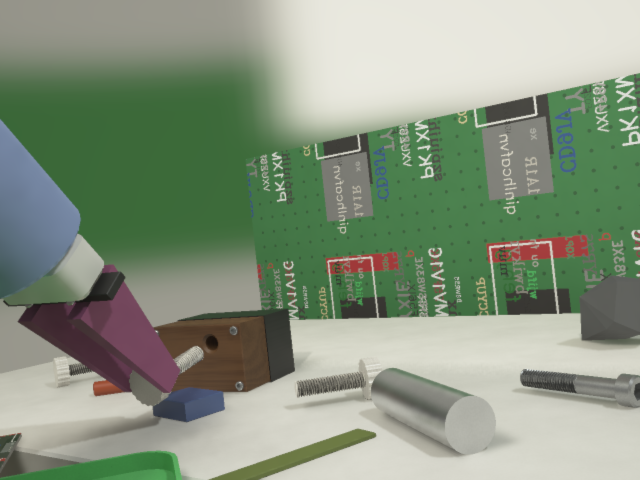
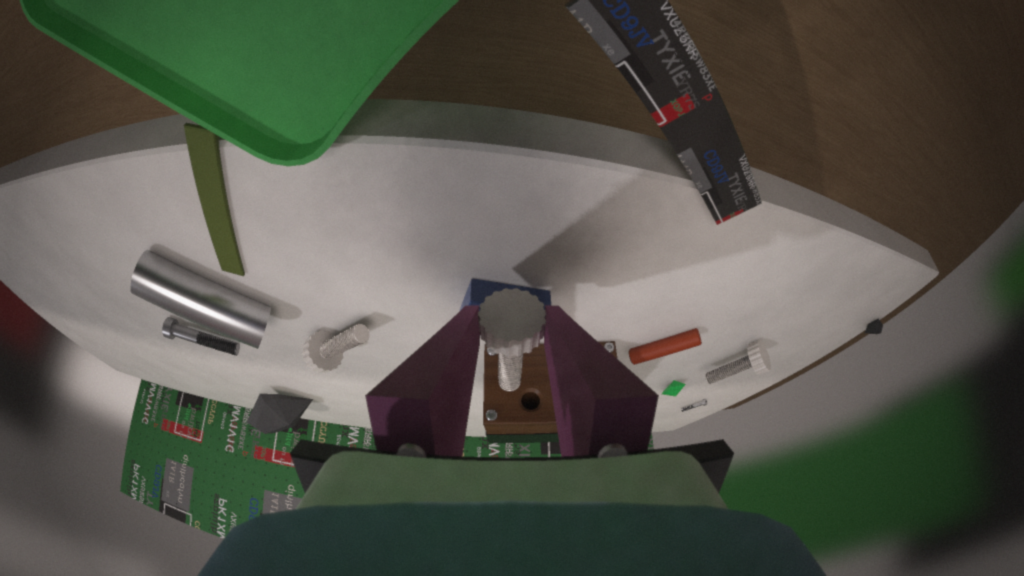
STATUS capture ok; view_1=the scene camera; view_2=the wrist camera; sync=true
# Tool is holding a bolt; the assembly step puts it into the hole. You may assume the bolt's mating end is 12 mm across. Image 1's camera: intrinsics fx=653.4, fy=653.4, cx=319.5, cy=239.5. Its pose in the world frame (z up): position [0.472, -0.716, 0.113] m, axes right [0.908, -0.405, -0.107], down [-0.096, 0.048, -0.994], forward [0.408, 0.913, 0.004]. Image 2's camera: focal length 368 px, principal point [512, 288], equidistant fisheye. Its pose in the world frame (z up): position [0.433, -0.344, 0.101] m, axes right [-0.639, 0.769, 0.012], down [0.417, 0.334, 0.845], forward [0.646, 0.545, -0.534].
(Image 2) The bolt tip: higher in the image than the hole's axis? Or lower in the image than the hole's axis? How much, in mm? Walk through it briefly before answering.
Tip at [509, 382], hole at [530, 400]
Gap along the axis ≈ 35.0 mm
Pushed straight in, it lands at [510, 398]
Its miss has a component of 1.6 px toward the top of the picture
Scale that way ≈ 1.5 px/mm
Offset = 1.6 / 1.5 = 1.1 mm
Final answer: Higher, 1.1 mm

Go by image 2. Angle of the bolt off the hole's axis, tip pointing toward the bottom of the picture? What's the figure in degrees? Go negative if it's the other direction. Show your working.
Tip at [509, 382]
50 mm back along its center line: [511, 327]
If it were straight, that would be at [508, 346]
The difference has a component of 19.8 px toward the top of the picture
At about 2.11 px/mm, that's 19.8 / 2.11 = 9.4 mm
Its tail end leans asin(9.4 / 50) = 11° that way, so its tip points toward the bottom of the picture
Final answer: 11

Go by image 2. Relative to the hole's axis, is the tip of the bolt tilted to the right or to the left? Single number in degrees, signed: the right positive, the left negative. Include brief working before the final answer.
Tip at [509, 382]
50 mm back along its center line: [511, 327]
If it were straight, that would be at [508, 346]
The difference has a component of 3.3 px to the right
At about 2.33 px/mm, that's 3.3 / 2.33 = 1.4 mm
Its tail end leans asin(1.4 / 50) = 2° that way, so its tip points to the left
Final answer: -2

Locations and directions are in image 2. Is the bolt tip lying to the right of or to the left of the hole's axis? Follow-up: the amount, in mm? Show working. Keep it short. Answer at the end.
Tip at [509, 382], hole at [530, 400]
Gap along the axis ≈ 35.0 mm
Pushed straight in, it lands at [510, 398]
Its miss has a component of 20.7 px to the left
Scale that way ≈ 1.58 px/mm
Offset = 20.7 / 1.58 = 13.1 mm
Final answer: Left, 13.1 mm
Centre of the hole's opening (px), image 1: [210, 343]
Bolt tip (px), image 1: [197, 353]
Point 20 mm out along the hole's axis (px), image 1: [195, 348]
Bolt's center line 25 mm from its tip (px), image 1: [177, 366]
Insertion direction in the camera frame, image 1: [0.44, -0.04, 0.90]
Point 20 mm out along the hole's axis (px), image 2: [532, 391]
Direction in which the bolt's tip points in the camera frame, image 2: [-0.02, 0.68, 0.73]
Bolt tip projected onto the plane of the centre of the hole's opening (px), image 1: [223, 344]
